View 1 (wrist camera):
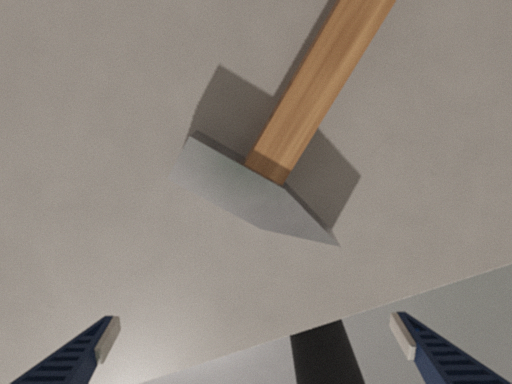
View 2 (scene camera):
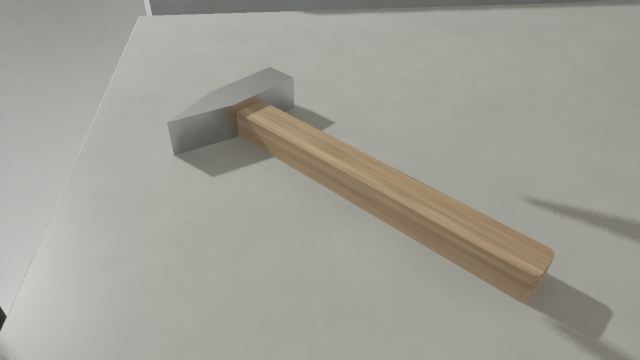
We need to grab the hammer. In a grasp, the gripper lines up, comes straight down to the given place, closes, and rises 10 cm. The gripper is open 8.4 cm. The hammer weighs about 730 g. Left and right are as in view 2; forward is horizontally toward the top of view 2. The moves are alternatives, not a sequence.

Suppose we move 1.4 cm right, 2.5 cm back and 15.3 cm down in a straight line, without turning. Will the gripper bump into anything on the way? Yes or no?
Yes

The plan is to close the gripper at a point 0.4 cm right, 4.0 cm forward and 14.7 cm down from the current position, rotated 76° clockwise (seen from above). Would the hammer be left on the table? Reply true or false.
true

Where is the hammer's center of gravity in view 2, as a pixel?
(254, 113)
